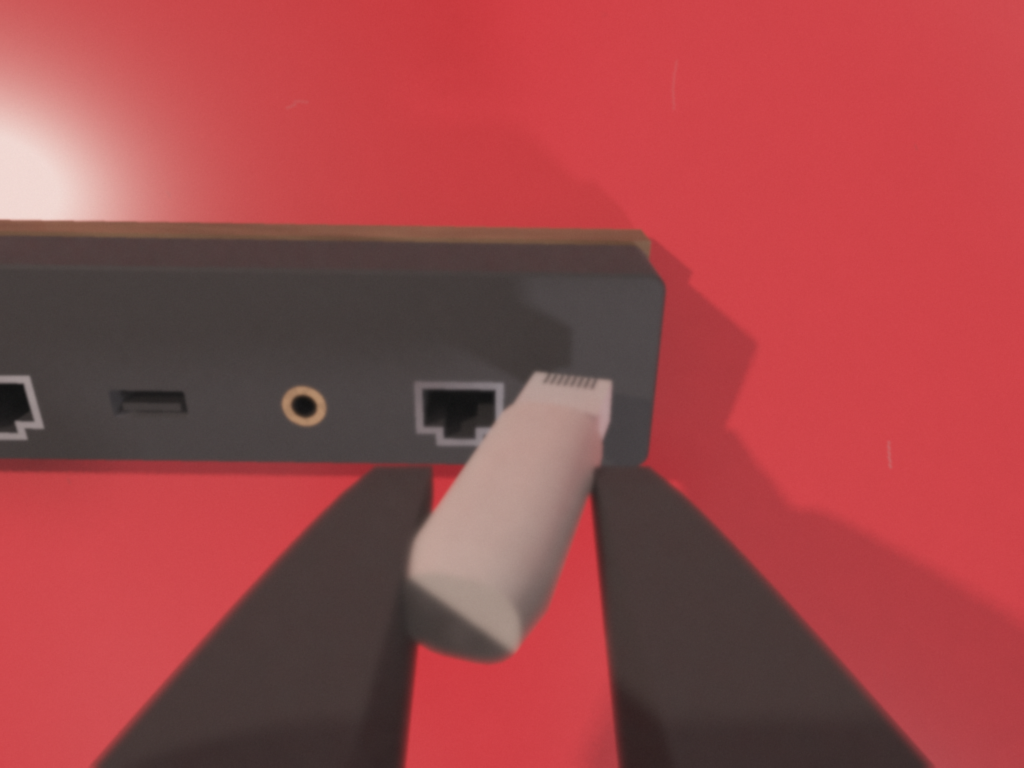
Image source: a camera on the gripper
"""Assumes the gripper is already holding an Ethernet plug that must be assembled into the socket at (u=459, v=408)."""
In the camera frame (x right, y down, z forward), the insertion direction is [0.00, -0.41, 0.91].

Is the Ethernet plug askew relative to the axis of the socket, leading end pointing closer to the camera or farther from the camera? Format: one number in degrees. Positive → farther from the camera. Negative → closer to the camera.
0
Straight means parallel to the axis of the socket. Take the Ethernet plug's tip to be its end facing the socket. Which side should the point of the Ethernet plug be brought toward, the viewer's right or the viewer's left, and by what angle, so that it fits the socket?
The viewer's left, 17°
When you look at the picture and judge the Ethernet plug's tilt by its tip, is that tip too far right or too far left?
The tip is too far right.
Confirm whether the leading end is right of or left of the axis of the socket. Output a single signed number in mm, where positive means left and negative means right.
-17.9
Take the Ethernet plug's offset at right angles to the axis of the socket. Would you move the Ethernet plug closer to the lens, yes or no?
No
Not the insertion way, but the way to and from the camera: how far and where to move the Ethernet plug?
6.1 mm farther from the camera
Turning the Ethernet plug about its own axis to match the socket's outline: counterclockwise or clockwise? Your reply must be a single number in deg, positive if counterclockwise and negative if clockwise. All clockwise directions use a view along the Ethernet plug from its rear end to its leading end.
-1
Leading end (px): (572, 395)
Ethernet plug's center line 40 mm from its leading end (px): (490, 554)
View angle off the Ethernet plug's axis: 27°
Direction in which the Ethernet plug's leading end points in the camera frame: [0.28, -0.39, 0.88]
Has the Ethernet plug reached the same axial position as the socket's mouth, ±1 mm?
No
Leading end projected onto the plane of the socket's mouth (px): (568, 373)
